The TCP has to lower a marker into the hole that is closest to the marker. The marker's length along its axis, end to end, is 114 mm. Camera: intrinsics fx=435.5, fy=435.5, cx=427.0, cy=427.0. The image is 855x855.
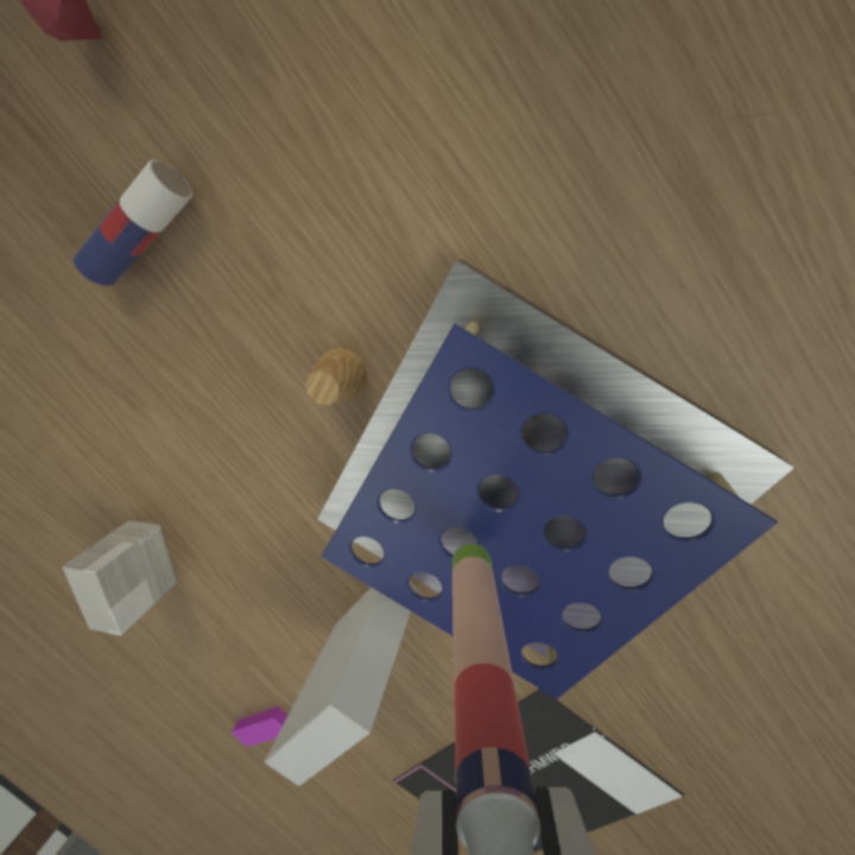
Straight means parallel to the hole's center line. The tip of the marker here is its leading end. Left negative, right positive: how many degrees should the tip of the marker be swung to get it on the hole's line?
8°
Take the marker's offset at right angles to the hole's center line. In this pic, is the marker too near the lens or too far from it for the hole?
Too near
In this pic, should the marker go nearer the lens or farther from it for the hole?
Farther
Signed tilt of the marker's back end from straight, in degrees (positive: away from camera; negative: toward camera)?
-13°
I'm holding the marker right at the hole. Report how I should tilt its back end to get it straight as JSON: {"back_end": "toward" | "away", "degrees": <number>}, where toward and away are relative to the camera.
{"back_end": "away", "degrees": 13}
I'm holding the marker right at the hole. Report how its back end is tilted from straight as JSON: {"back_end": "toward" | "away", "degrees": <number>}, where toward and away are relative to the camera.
{"back_end": "toward", "degrees": 13}
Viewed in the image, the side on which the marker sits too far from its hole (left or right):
Right
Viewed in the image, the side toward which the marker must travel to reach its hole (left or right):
Left
